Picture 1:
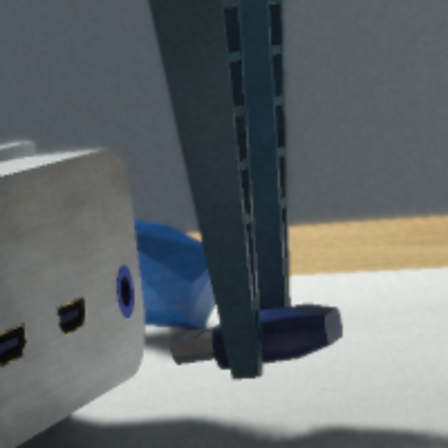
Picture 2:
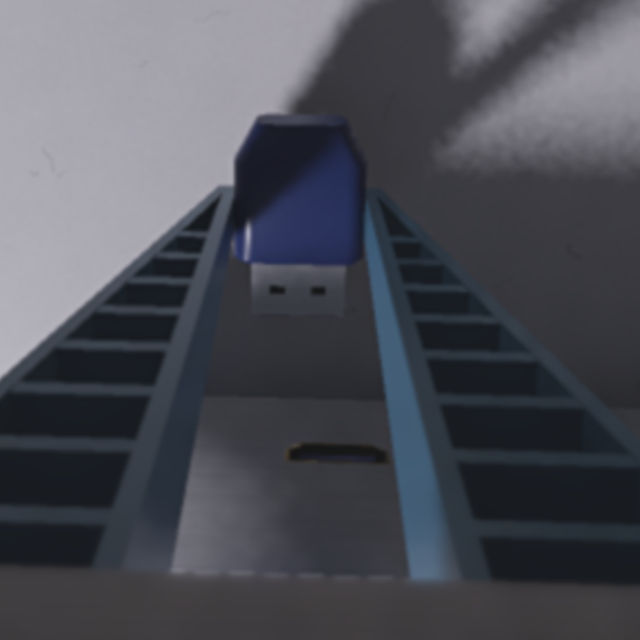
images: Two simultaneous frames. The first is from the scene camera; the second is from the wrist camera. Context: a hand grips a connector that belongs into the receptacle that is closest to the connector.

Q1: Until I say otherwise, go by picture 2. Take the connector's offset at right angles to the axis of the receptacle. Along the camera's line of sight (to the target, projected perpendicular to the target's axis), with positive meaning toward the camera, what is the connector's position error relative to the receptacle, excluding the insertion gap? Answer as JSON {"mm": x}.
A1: {"mm": -8.5}

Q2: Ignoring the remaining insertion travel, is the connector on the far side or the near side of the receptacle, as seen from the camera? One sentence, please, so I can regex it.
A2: It is on the far side.

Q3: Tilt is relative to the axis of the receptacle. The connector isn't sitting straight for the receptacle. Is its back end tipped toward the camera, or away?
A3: Toward

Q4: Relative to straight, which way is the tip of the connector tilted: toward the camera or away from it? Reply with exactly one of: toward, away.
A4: away

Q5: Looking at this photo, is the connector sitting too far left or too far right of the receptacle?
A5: It's sitting too far left.

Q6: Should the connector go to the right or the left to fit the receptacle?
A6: It should go to the right.
